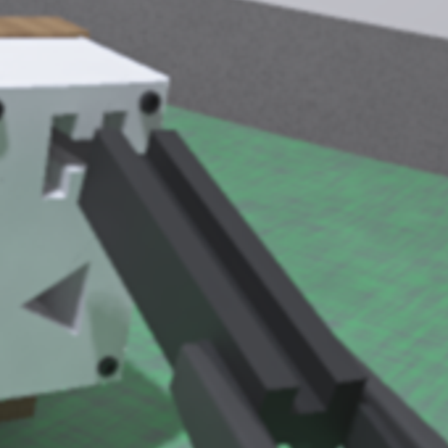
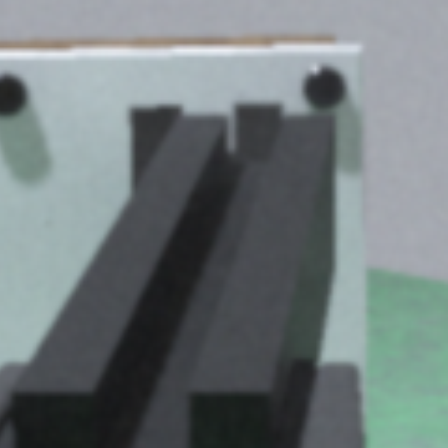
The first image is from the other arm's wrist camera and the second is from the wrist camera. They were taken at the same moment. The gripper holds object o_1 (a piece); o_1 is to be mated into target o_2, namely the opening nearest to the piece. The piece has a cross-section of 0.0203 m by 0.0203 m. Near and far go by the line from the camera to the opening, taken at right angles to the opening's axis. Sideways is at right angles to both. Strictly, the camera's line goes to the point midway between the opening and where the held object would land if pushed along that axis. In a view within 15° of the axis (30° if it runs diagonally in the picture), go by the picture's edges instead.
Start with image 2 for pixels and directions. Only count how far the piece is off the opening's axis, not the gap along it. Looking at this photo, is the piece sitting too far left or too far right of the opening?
It's sitting too far right.
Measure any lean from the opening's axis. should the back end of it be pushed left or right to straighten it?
right
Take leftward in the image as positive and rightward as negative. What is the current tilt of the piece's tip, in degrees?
-11°
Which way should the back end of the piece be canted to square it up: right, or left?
It should be canted right.
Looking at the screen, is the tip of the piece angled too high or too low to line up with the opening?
Too high
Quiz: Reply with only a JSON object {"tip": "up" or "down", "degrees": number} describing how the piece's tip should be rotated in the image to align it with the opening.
{"tip": "down", "degrees": 11}
